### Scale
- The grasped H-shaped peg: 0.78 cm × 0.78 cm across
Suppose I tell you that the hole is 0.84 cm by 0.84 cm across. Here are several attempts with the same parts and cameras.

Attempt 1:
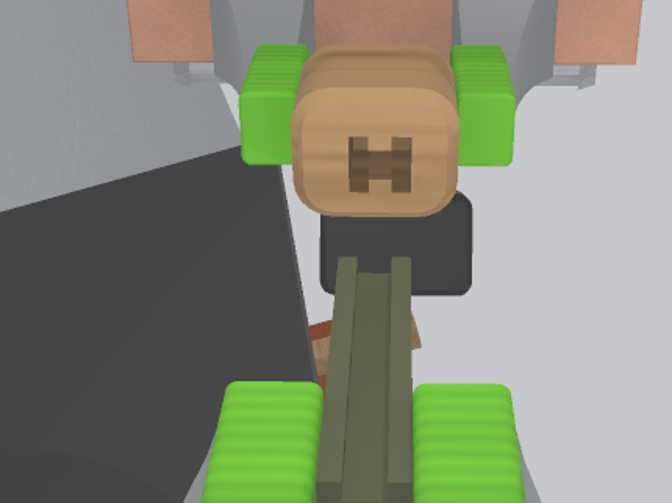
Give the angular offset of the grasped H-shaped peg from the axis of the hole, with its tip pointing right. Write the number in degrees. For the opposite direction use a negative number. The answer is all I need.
0
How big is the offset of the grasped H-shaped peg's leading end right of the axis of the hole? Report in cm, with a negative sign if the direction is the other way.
0.00
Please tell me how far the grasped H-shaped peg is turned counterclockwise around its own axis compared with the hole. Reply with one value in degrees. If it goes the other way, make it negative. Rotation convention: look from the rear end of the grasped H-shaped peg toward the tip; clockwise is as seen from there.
0
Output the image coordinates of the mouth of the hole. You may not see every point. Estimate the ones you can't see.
(380,165)
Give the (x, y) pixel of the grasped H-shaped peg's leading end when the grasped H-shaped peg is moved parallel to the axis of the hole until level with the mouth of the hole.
(380,165)
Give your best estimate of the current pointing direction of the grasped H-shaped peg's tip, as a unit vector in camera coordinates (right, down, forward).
[0.02, -0.43, 0.90]

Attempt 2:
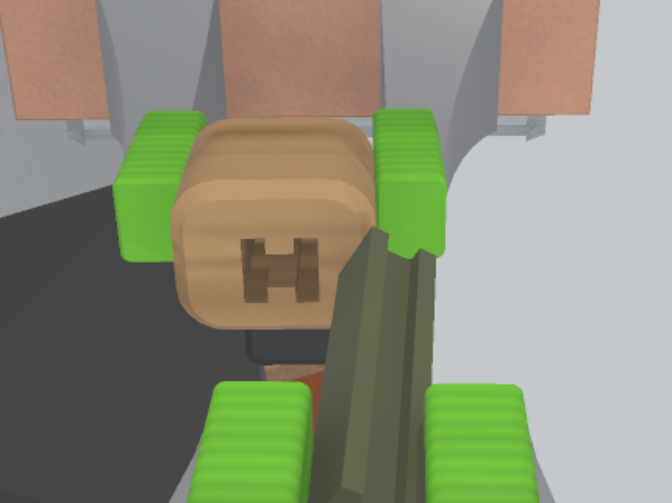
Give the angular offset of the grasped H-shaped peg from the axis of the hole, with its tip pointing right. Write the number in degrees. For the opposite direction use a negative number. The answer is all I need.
+5
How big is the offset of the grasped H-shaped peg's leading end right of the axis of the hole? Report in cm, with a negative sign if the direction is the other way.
+1.16
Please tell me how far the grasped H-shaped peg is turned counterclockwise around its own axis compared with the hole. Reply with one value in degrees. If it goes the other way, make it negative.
-28
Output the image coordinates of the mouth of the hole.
(280,271)
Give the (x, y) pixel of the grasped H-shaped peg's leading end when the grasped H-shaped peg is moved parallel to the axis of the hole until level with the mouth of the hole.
(386,256)
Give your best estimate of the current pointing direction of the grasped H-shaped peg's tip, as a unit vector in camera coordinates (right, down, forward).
[0.07, -0.54, 0.84]

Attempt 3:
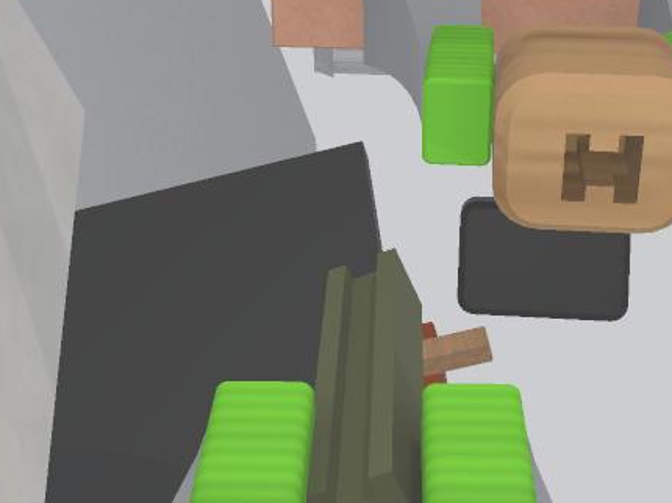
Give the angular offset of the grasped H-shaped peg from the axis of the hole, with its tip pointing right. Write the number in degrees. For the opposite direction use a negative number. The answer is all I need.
-4
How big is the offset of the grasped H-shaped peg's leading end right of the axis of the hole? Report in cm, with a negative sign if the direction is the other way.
-2.47
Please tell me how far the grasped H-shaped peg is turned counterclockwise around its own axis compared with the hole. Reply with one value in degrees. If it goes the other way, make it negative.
+22
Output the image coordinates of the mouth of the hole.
(601,169)
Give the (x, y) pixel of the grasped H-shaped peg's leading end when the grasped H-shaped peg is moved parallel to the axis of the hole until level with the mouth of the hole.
(382,246)
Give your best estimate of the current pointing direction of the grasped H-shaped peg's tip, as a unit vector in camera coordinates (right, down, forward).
[0.02, -0.43, 0.90]

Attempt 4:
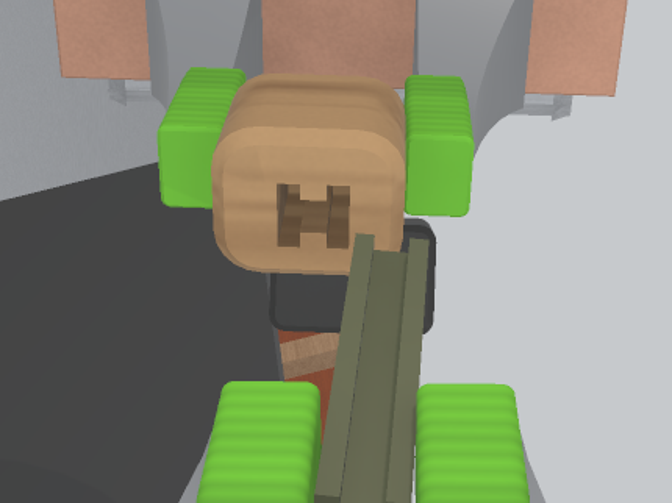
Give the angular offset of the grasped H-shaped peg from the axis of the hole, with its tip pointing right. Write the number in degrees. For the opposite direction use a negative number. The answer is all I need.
+3
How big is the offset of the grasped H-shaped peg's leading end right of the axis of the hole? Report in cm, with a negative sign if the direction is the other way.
+0.90
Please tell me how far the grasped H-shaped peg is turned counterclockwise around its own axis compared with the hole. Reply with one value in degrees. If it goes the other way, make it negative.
-2
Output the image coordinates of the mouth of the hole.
(313,216)
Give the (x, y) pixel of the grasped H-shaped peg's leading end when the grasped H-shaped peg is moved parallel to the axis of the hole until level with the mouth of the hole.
(391,220)
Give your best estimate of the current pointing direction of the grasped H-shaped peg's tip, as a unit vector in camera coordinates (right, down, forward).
[0.08, -0.54, 0.84]
